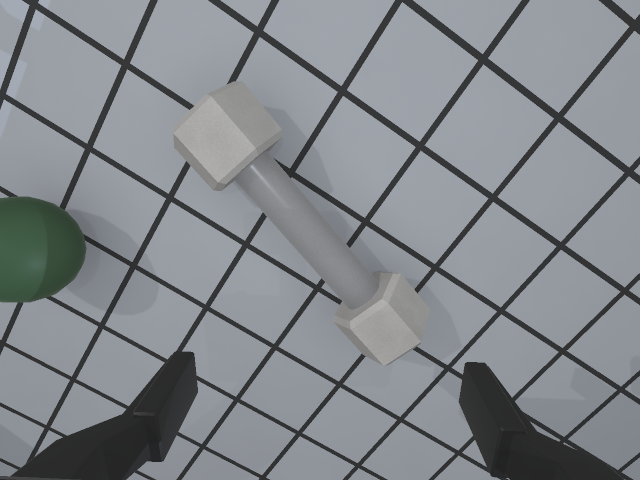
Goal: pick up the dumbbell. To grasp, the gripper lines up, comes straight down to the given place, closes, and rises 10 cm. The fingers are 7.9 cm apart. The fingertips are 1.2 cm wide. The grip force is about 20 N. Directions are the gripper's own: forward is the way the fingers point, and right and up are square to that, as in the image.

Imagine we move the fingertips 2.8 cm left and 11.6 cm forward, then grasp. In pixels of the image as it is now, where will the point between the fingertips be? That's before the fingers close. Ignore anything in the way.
[283, 248]

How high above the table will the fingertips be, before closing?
1.9 cm

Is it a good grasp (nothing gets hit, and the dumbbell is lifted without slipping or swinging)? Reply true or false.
false

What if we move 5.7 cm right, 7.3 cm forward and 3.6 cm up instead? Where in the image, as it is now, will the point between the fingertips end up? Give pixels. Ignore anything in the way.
[459, 207]

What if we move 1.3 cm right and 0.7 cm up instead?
[372, 357]

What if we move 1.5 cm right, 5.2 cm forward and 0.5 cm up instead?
[365, 289]

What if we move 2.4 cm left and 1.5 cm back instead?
[236, 410]
